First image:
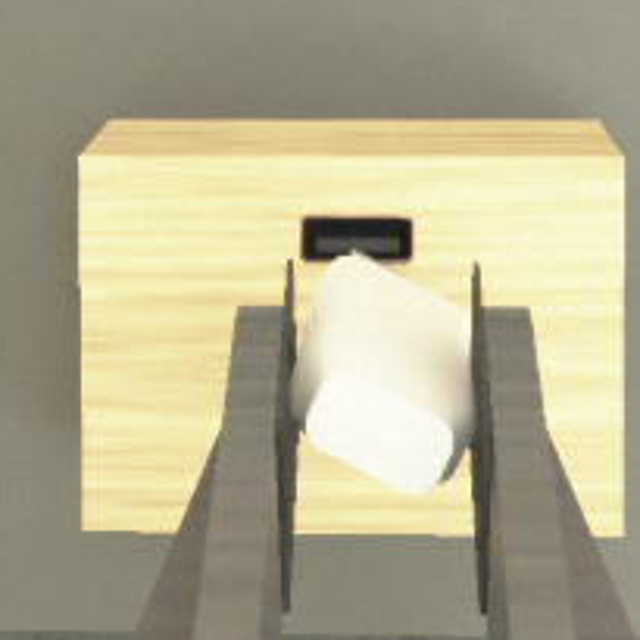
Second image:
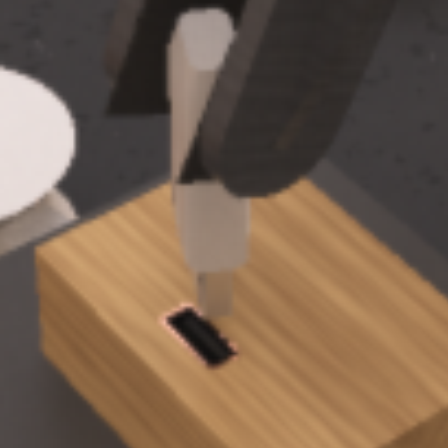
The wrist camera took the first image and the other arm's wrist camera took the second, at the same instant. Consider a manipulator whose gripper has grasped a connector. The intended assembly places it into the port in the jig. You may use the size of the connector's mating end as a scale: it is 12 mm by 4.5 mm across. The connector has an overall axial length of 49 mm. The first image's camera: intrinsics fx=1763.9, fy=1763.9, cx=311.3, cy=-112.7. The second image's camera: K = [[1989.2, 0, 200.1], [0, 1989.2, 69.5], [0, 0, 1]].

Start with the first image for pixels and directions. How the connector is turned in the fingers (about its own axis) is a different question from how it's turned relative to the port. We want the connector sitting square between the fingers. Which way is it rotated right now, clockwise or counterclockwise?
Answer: Right now it's rotated clockwise, by 26.3°.
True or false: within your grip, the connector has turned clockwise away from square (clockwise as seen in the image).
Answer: True
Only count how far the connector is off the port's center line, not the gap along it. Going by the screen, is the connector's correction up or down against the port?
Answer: The correction is up on the screen.
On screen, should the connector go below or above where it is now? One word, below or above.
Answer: above
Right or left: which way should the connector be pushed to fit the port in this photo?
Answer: It should be pushed to the left.
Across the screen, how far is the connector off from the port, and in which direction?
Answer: 4 mm to the right
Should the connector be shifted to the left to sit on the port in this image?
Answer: Yes
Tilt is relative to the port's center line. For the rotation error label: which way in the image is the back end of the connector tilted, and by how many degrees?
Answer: Left, 1.6°
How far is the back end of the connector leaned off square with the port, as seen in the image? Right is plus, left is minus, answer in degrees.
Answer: -1.6°
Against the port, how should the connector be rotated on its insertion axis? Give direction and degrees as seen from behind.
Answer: Anticlockwise 26.3°
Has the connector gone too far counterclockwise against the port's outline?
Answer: No
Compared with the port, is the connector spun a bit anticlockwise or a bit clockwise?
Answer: clockwise
